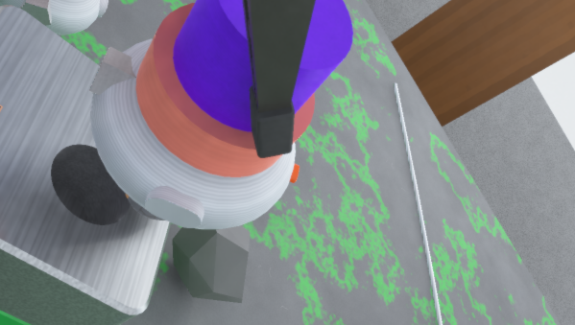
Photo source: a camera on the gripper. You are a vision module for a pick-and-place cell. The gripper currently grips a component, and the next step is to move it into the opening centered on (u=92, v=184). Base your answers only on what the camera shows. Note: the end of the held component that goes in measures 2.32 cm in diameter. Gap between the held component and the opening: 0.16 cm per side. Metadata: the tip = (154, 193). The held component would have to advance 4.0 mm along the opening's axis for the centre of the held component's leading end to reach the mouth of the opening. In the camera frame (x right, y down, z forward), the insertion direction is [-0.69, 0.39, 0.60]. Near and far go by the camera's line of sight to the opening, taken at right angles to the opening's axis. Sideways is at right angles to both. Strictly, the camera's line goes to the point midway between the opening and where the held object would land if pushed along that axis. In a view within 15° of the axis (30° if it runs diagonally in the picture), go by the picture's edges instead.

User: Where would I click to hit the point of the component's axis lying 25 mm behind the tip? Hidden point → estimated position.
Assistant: (182, 153)
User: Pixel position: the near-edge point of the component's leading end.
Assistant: (135, 210)
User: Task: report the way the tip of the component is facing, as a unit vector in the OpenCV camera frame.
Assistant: [-0.46, 0.41, 0.79]
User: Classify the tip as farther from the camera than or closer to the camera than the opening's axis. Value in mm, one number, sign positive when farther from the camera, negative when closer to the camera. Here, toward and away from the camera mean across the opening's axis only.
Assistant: 13.7
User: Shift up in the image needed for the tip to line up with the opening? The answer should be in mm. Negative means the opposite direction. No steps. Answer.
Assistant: 13.5
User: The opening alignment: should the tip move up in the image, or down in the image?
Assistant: Up
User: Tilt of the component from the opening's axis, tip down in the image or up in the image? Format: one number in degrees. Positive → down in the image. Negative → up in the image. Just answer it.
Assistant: 11
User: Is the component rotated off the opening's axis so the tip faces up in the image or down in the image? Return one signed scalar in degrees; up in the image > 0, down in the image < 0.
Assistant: -11
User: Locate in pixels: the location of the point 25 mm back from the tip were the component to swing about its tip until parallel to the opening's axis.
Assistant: (205, 157)
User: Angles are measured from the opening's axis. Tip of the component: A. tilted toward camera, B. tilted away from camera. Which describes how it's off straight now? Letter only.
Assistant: B
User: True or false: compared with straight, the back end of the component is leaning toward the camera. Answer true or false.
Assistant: true
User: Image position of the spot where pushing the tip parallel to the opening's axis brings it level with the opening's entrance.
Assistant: (147, 198)
